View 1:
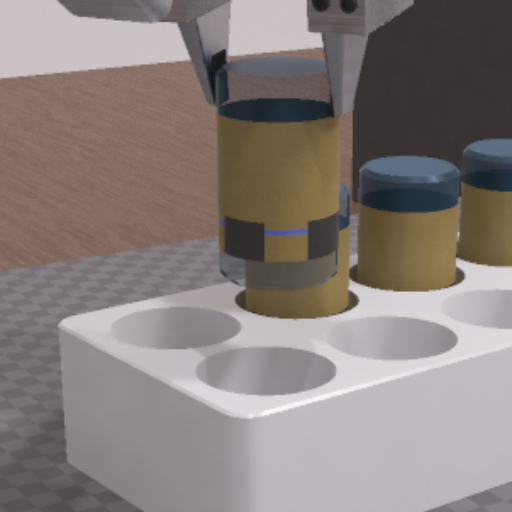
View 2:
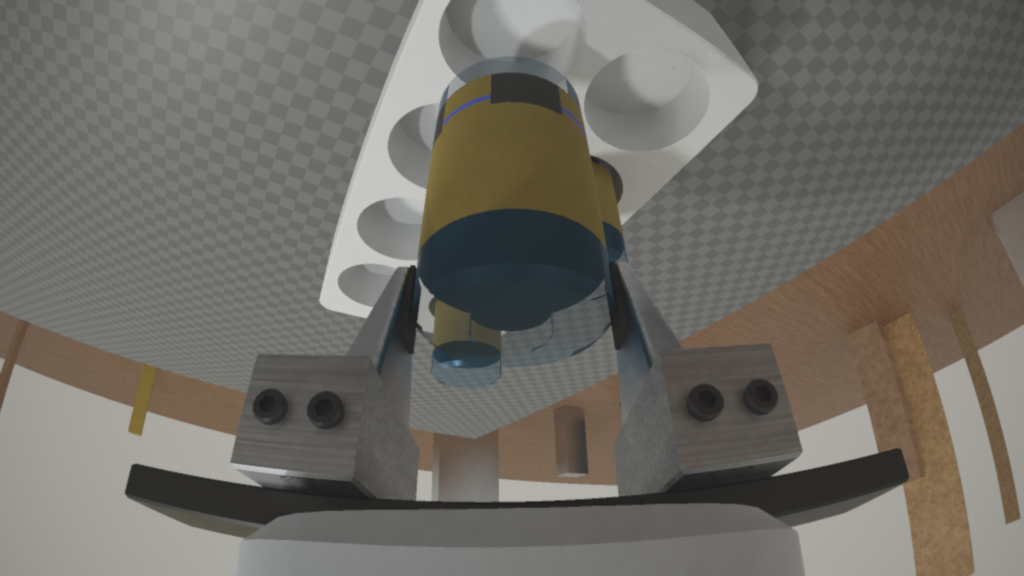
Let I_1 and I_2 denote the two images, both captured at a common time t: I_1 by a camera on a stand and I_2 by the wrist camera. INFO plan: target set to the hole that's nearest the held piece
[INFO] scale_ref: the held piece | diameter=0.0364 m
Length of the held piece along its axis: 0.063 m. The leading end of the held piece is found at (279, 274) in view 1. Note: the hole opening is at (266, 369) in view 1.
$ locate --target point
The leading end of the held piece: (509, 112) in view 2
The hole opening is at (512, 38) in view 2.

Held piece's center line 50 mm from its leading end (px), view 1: (278, 111)
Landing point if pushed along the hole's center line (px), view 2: (508, 56)
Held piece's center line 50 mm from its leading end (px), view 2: (512, 270)
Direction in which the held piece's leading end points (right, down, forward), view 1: [0.00, 0.91, 0.40]
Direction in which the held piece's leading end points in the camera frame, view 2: [-0.02, -0.84, 0.54]
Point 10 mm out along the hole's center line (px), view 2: (513, 54)

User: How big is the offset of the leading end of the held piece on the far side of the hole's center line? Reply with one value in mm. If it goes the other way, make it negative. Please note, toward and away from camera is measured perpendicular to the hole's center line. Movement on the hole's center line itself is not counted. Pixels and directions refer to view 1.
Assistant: +5.3
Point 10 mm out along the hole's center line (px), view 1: (266, 339)
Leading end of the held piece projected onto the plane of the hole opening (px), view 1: (279, 364)

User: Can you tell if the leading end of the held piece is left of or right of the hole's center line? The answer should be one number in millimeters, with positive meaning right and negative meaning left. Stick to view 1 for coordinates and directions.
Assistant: +4.1

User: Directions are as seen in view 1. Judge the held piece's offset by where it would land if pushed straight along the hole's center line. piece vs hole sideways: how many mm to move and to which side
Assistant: 4.1 mm, left
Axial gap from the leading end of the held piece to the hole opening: 29.1 mm

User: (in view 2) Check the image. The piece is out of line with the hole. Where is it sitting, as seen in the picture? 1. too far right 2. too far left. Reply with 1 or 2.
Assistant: 2

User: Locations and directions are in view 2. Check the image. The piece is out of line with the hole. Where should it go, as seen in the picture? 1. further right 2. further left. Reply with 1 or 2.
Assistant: 1

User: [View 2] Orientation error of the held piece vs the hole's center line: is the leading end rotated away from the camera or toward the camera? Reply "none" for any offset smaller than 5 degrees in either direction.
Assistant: none

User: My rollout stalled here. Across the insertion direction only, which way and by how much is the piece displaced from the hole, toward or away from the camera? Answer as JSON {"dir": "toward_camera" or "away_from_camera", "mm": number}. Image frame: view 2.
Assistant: {"dir": "away_from_camera", "mm": 6.5}

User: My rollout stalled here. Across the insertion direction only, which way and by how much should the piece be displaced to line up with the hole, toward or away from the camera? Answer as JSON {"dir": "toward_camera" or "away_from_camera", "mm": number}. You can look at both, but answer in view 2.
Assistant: {"dir": "toward_camera", "mm": 6.5}
